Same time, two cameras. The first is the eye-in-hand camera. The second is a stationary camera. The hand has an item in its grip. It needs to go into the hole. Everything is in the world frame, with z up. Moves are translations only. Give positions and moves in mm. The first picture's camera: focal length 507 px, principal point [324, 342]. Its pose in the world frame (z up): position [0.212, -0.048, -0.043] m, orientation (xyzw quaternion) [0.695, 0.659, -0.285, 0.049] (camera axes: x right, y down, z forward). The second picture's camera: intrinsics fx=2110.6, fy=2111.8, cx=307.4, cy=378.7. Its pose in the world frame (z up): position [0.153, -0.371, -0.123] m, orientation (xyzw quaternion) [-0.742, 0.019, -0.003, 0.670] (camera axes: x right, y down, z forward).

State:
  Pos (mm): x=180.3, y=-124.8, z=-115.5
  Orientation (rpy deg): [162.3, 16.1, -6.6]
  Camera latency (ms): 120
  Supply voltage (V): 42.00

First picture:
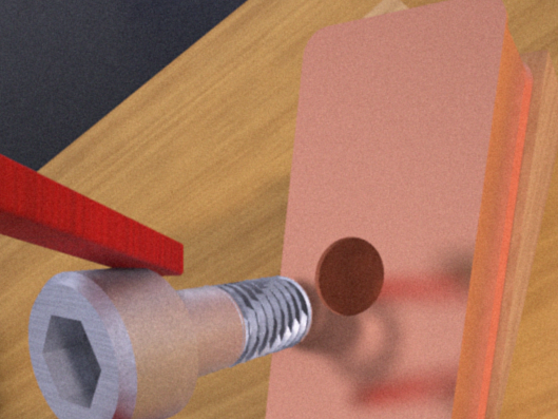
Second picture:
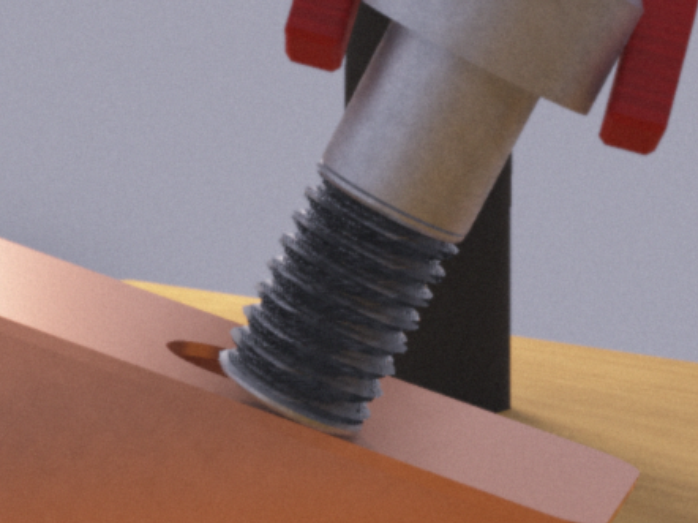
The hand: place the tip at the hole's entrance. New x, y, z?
x=174.7, y=-104.8, z=-113.6
